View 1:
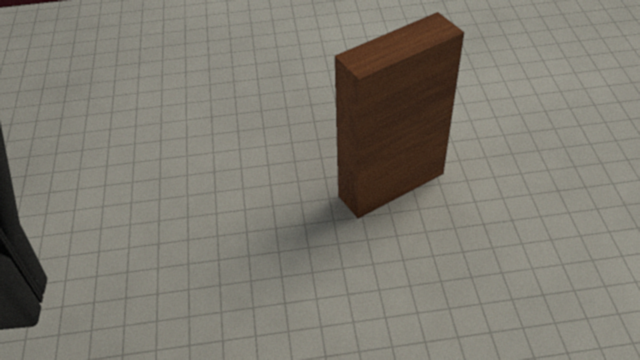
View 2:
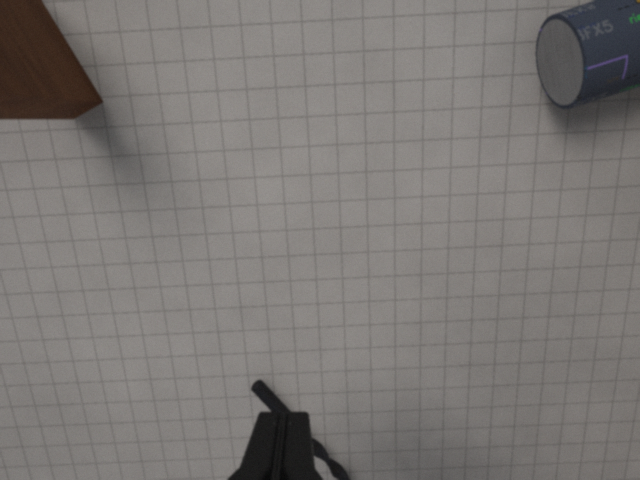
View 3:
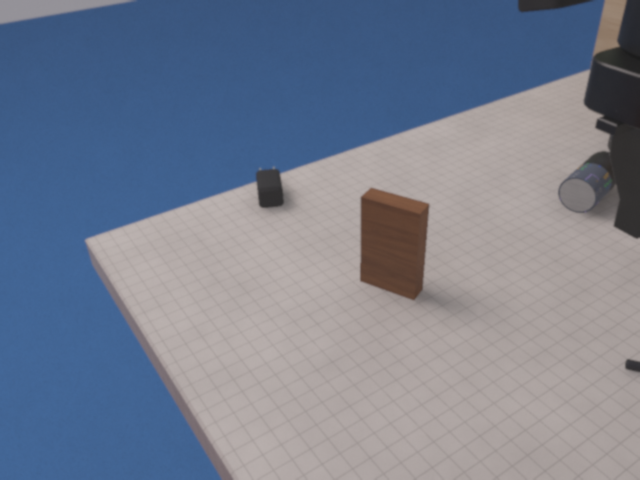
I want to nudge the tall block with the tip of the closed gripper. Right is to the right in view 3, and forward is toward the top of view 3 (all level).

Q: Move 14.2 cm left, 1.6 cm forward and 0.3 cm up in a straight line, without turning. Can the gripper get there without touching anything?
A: Yes
